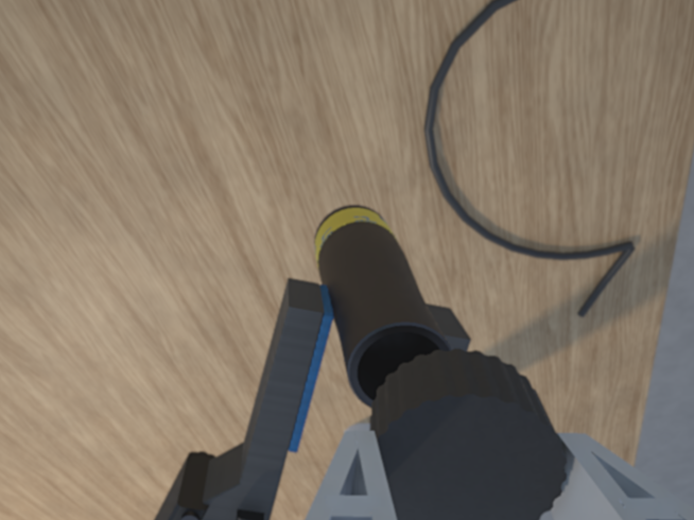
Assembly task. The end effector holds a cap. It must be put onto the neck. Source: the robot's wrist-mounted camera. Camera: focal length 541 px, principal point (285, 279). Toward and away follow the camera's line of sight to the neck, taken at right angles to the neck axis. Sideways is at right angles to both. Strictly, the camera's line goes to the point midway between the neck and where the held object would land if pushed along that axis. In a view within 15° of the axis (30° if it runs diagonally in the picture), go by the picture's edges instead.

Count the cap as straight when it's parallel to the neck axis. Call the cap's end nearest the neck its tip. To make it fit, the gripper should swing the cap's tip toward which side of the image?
Left

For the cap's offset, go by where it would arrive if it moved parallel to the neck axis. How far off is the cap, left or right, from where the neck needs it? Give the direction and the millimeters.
5 mm right

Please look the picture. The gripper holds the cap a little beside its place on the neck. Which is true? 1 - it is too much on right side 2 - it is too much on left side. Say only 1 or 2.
1

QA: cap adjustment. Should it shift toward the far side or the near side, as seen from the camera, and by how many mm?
Near side, 3 mm

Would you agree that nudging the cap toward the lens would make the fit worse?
No

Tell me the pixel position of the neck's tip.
(401, 370)

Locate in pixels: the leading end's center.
(453, 420)

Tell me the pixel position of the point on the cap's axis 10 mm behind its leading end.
(463, 465)

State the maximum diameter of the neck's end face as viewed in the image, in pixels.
109 px

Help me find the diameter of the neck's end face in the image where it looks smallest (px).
90 px

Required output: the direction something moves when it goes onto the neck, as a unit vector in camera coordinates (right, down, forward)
[-0.01, -0.39, 0.92]

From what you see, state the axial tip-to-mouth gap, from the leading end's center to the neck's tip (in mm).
14 mm

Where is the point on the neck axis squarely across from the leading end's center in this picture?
(419, 419)

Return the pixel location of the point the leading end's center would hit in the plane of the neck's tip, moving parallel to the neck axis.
(431, 372)
